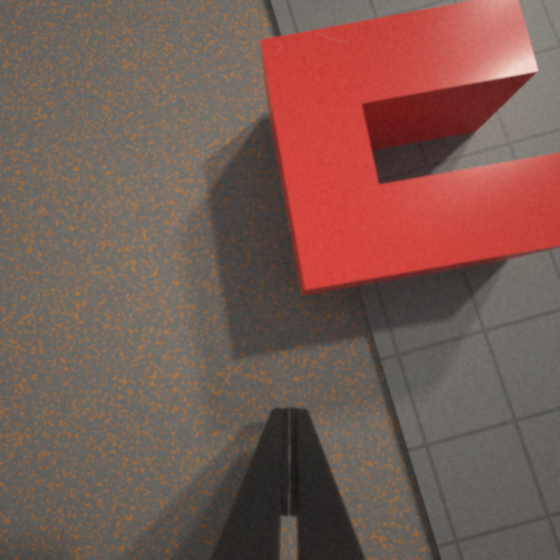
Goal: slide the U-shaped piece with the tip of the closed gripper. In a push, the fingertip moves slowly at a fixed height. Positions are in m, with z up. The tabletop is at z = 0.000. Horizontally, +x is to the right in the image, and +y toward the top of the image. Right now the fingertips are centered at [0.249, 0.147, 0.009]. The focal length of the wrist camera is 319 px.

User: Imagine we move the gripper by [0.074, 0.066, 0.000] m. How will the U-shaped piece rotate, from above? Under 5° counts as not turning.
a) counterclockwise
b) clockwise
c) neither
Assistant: a
